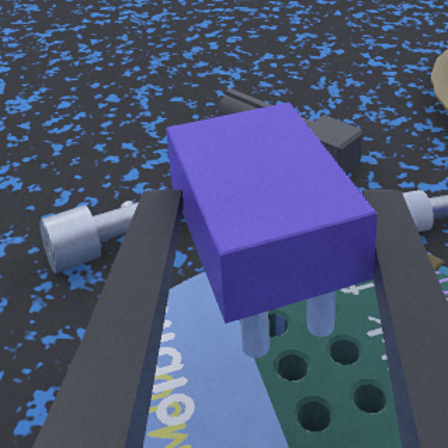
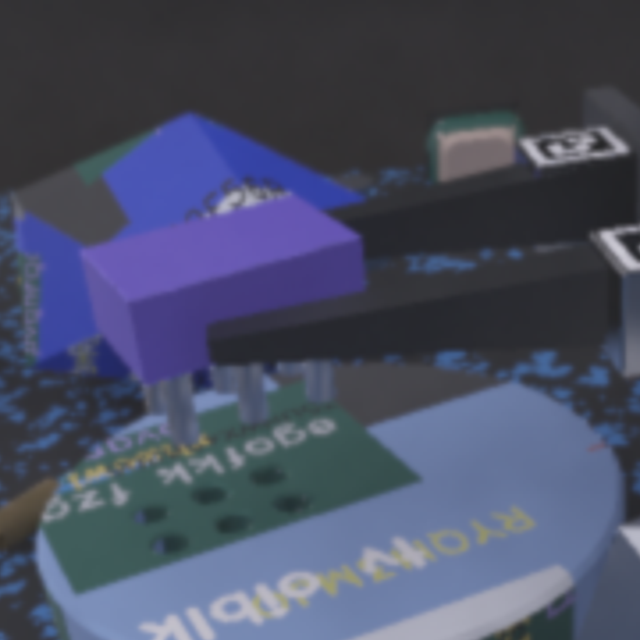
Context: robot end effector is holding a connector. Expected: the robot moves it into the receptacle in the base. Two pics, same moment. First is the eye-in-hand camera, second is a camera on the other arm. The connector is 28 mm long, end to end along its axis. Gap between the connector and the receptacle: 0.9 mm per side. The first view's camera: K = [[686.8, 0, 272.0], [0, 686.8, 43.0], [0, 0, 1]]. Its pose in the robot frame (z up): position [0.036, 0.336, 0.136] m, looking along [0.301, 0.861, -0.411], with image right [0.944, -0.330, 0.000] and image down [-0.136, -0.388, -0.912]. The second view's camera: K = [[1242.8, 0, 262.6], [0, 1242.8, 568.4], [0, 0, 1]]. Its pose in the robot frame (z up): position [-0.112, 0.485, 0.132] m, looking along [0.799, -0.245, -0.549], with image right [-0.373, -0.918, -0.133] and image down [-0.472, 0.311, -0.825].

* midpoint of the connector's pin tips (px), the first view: [265, 287]
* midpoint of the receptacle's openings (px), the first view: [318, 357]
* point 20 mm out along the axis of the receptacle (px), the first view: [321, 284]
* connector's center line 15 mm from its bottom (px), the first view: [263, 224]
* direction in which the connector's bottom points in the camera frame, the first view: [0.03, 0.91, 0.42]
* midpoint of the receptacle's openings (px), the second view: [222, 506]
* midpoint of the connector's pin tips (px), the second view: [240, 402]
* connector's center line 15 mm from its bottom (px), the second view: [228, 319]
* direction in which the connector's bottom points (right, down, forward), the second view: [0.12, 0.81, 0.57]
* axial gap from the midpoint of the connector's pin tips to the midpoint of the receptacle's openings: 26 mm
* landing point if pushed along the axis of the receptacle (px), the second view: [261, 533]
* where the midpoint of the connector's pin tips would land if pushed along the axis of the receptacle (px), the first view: [266, 385]
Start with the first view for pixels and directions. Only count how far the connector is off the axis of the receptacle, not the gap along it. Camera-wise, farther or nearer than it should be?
Nearer
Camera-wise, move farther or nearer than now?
Farther
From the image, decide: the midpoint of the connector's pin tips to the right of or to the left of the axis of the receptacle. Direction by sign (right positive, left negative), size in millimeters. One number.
-11
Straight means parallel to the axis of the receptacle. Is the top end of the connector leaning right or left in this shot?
Left.
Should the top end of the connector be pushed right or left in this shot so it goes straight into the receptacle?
Right.
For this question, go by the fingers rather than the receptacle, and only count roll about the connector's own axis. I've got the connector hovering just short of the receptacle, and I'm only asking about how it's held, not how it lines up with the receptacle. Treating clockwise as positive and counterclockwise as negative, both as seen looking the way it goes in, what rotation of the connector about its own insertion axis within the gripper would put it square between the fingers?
19.9°
